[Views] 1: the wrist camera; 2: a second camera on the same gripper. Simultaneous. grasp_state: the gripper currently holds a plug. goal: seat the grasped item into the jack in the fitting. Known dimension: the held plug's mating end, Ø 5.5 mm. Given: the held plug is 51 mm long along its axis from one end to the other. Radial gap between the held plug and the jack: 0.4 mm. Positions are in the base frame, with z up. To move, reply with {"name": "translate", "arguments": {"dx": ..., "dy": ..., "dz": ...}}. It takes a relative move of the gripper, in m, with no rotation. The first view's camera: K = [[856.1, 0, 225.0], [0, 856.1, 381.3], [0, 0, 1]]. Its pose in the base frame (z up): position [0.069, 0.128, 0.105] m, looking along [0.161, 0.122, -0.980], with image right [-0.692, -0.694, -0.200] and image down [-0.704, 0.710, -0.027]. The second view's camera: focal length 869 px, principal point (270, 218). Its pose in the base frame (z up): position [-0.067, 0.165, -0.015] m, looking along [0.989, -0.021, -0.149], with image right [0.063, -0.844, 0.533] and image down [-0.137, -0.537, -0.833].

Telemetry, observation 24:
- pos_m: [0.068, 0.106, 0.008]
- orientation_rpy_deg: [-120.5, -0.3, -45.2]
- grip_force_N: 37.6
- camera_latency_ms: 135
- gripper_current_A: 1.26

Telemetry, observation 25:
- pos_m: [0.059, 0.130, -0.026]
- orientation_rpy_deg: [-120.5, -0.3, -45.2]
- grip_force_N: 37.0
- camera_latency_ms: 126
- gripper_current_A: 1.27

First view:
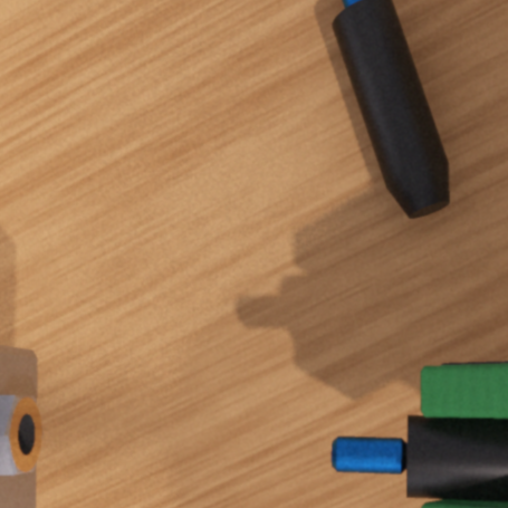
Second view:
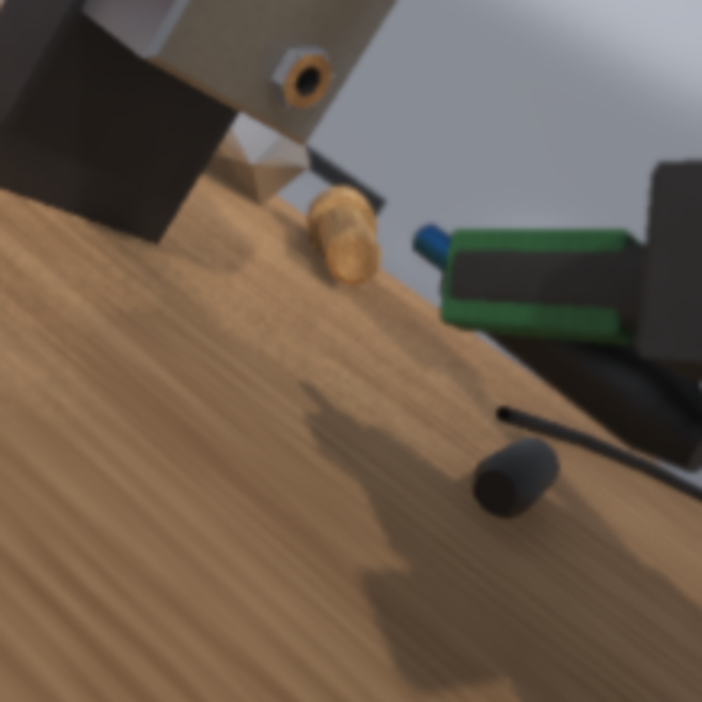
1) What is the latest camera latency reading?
126 ms
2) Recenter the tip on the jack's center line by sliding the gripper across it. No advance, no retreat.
{"name": "translate", "arguments": {"dx": 0.002, "dy": -0.002, "dz": 0.011}}
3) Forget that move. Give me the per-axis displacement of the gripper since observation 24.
[-0.009, 0.024, -0.034]
